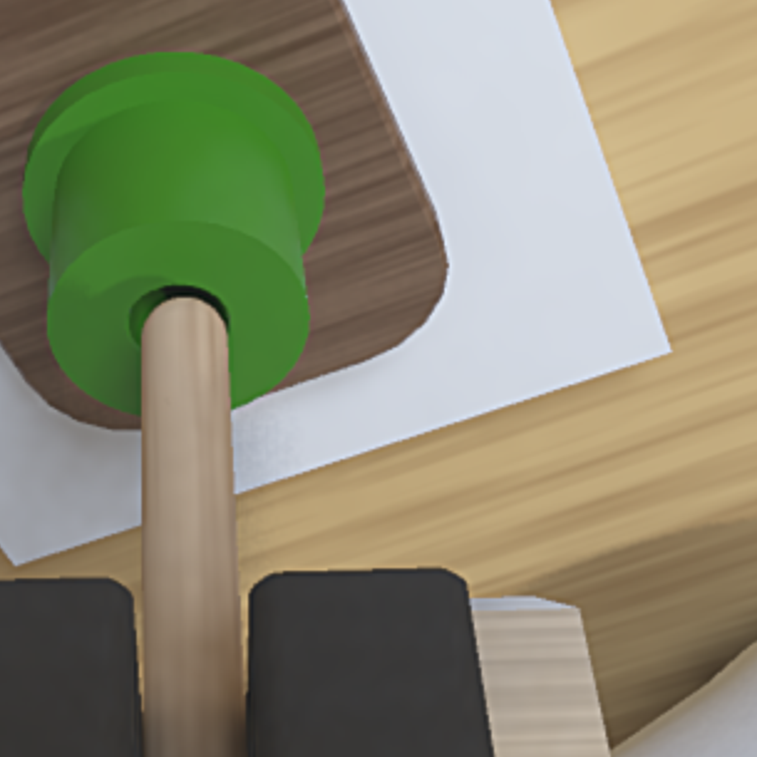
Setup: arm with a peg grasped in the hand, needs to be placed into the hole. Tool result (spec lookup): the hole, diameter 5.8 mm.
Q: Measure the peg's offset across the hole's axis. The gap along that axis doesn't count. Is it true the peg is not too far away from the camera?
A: Yes
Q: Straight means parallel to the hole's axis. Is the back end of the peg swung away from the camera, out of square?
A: Yes
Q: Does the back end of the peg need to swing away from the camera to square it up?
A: No
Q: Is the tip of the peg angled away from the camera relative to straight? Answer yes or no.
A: no
